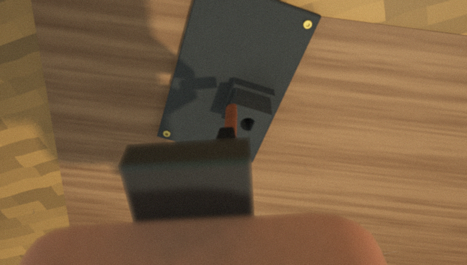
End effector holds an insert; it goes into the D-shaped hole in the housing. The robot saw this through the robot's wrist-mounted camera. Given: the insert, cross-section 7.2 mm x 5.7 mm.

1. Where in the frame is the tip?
(232, 109)

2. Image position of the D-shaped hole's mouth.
(247, 124)

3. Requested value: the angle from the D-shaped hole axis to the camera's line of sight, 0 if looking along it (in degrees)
34

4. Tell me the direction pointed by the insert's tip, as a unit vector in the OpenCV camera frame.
[0.03, -0.58, 0.81]

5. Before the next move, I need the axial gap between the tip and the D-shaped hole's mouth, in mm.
5.6

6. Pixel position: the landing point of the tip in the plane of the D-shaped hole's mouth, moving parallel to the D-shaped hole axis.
(233, 103)

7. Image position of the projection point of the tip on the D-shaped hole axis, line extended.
(248, 130)

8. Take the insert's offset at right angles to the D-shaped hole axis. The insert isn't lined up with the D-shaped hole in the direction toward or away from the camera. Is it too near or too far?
Too near

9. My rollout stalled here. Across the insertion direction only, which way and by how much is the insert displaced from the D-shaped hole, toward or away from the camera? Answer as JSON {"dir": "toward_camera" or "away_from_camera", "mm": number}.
{"dir": "toward_camera", "mm": 12.9}

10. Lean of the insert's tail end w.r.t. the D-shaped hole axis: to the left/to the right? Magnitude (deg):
0 deg

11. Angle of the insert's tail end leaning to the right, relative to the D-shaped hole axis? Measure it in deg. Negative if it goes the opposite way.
0

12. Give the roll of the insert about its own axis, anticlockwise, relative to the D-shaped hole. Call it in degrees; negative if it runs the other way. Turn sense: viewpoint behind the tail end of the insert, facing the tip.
22

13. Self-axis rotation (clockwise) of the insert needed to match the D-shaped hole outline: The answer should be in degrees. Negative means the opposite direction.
22
